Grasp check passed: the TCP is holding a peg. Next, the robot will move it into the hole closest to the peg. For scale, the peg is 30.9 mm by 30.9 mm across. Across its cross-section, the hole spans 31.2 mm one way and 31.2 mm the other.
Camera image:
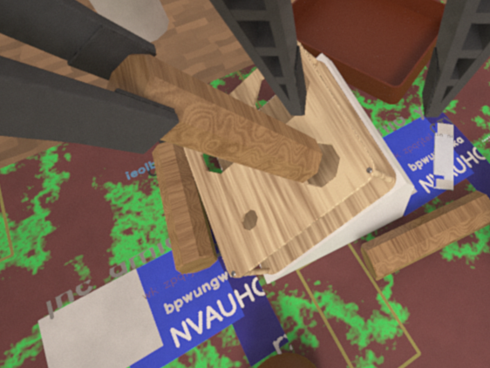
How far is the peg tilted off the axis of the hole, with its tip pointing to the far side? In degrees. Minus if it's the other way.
-2
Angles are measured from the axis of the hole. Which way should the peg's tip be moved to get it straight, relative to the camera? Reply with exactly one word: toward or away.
away
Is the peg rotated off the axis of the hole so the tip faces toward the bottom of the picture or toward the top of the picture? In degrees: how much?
1° down
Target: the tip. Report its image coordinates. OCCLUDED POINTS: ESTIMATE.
(302, 159)
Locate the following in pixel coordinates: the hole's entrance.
(319, 163)
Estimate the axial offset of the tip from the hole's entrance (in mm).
20
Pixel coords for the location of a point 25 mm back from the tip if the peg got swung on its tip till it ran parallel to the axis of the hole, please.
(280, 151)
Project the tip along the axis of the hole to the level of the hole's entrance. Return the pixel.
(318, 165)
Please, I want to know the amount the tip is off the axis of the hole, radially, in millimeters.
1
